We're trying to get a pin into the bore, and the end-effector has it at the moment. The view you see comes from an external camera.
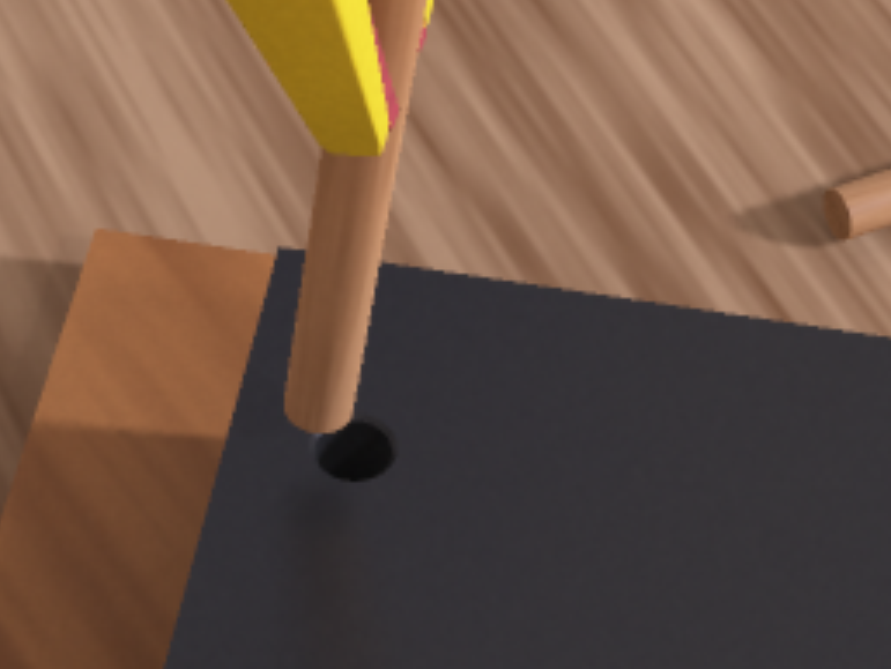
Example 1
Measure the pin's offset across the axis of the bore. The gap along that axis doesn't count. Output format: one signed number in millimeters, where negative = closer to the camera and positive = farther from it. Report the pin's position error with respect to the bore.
-1.4
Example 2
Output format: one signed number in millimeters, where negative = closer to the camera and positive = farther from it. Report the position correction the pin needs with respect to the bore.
1.4
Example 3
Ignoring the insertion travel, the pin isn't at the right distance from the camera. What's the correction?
Move it farther from the camera.
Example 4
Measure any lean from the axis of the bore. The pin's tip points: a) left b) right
a
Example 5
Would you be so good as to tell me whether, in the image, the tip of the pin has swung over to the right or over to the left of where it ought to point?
It has swung 5.4° over to the left.
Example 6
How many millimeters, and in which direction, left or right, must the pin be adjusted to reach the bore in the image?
3.1 mm, right
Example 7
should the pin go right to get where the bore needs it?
yes
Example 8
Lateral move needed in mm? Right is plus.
3.1 mm
